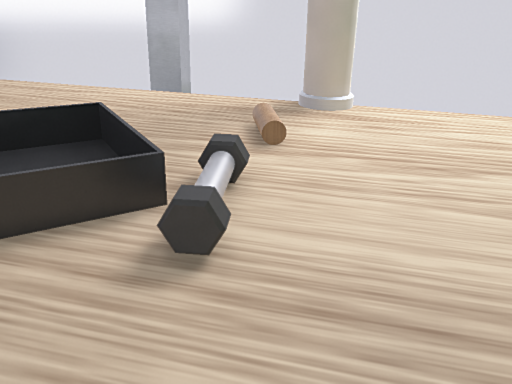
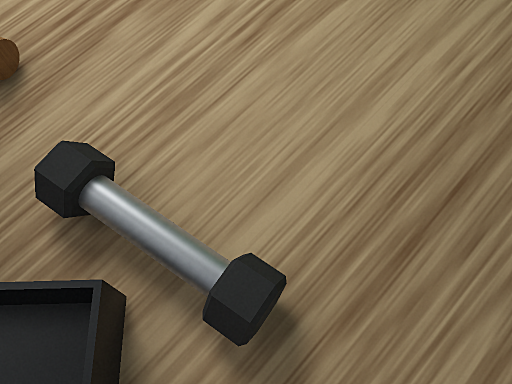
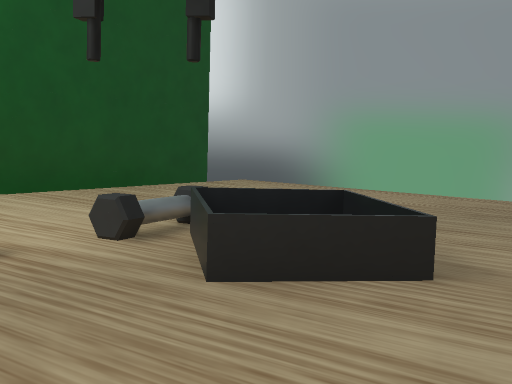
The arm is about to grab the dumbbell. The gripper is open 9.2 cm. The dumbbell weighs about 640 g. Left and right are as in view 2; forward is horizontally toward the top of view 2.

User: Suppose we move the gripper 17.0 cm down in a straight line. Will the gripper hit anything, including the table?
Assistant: Yes.
